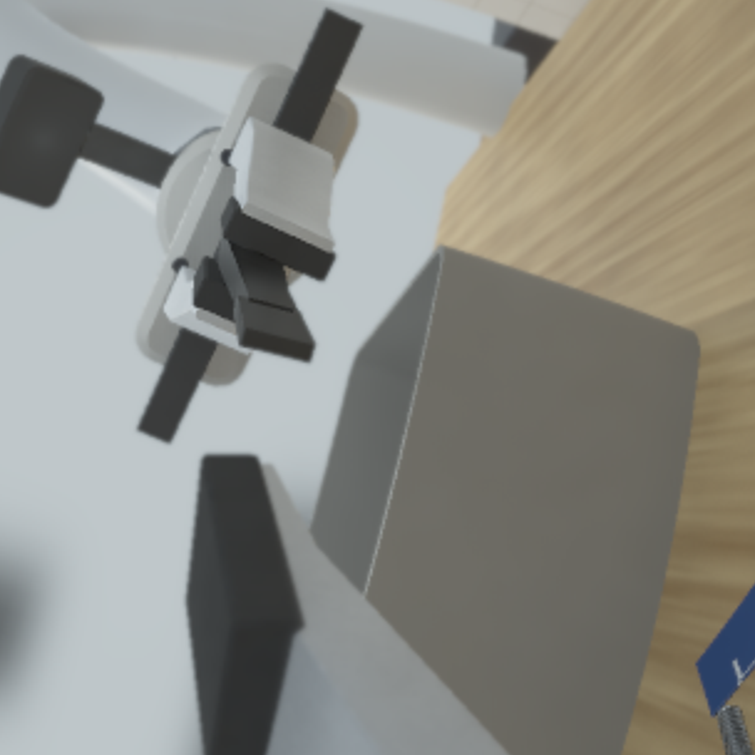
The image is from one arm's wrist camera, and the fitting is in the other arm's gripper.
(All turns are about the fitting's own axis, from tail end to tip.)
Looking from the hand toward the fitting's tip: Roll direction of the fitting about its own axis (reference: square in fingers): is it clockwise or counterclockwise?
Clockwise

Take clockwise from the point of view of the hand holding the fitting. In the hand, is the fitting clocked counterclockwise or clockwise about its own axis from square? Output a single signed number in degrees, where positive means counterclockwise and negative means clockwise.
-10

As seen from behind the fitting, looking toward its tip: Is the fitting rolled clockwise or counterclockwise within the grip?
Clockwise

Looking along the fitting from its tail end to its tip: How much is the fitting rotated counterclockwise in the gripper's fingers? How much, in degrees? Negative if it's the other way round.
-10
